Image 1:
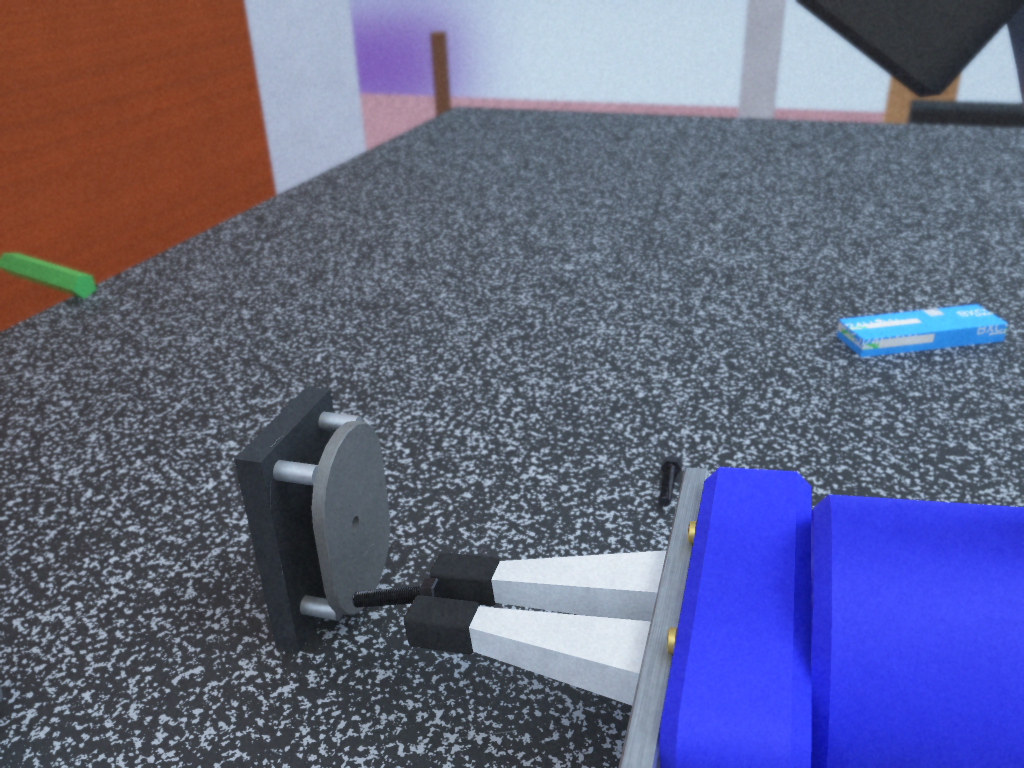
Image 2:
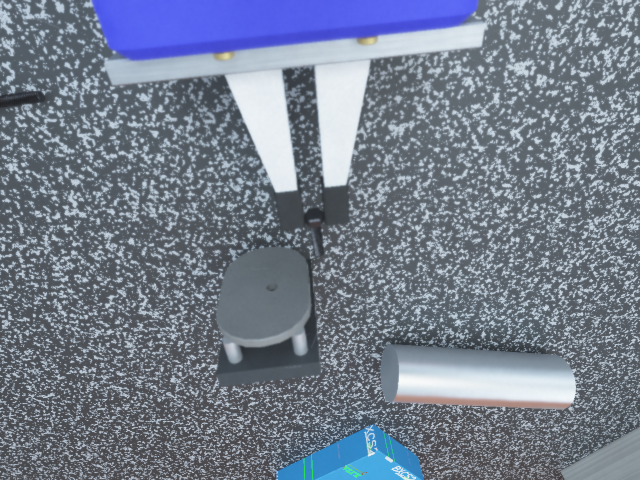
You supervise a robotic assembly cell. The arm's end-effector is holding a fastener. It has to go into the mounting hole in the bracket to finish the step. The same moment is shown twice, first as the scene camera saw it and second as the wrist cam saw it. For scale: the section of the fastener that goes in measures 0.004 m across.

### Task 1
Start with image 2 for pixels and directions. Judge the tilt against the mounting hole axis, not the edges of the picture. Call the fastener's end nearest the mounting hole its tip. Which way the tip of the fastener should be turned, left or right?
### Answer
It should be turned to the left.
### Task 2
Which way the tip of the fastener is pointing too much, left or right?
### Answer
It points too much to the right.
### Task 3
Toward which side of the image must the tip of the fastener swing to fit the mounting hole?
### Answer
Left
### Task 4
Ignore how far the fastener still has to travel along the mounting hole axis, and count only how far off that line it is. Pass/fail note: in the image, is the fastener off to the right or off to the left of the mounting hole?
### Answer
Off to the right
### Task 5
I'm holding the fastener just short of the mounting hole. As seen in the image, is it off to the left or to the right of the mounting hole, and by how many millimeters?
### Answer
To the right, 20 mm
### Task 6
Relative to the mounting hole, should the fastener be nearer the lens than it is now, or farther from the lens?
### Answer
Nearer
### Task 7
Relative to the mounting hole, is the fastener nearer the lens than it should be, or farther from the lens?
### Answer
Farther
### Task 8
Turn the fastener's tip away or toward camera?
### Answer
toward
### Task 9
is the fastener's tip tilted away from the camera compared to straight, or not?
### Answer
yes
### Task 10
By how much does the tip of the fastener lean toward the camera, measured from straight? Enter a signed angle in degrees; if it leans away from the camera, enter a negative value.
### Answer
-16°
